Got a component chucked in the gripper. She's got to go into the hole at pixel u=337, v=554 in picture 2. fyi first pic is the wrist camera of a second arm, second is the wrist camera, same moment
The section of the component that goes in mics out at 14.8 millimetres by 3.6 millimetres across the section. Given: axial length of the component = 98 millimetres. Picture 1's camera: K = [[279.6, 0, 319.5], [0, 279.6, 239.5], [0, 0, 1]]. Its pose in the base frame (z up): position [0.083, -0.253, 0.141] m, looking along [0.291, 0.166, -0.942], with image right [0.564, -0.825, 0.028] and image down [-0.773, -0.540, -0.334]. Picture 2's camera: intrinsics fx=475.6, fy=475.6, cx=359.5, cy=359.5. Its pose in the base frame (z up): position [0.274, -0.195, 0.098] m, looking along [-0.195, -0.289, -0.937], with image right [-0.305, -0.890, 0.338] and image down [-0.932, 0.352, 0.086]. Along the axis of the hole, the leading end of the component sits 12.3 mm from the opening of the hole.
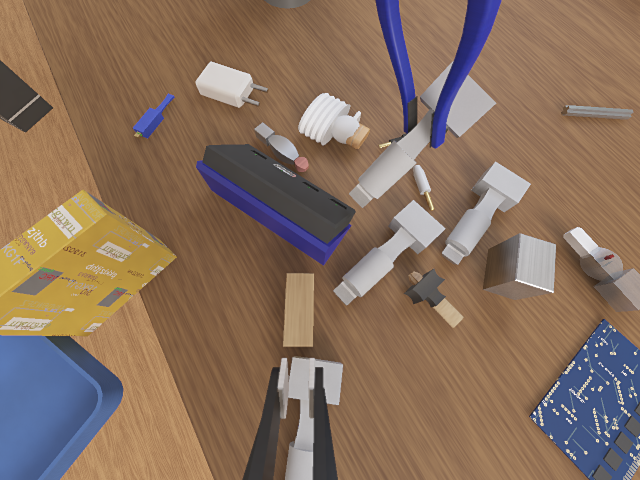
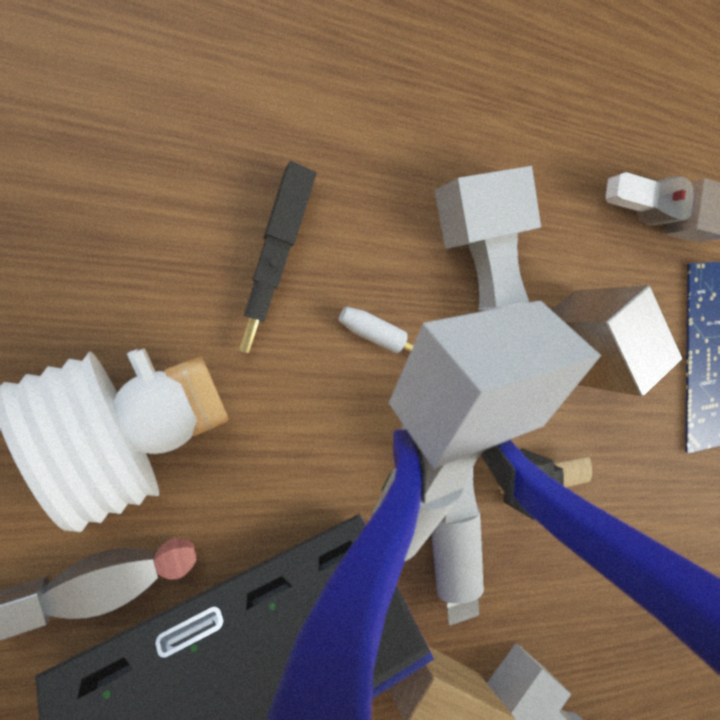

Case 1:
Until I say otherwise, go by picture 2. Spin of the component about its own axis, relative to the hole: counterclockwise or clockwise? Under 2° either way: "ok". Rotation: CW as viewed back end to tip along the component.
ok

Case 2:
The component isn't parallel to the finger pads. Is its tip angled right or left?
Left

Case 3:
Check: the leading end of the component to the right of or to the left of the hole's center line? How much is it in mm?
Right, 15.2 mm

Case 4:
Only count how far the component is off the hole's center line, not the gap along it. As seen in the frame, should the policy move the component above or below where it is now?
Above

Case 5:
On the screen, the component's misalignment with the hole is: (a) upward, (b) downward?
(b) downward

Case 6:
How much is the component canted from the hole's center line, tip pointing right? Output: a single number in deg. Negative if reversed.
-12

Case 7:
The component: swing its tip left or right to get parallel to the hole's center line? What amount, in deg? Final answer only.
Right, 12°

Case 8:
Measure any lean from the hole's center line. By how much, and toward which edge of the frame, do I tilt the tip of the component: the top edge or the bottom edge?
9° toward the top edge
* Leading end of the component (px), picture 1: x=356, y=200
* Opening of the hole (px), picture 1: x=338, y=203
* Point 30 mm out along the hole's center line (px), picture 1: x=356, y=169
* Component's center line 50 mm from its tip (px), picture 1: x=408, y=148
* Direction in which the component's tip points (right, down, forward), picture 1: [-0.64, 0.63, 0.45]
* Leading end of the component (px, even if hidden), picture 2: x=382, y=553
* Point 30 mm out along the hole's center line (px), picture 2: x=336, y=528
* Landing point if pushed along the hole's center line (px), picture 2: x=380, y=562
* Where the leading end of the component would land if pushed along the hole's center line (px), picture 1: x=348, y=214

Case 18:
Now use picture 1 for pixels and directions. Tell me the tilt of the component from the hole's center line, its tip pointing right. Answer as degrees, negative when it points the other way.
-15
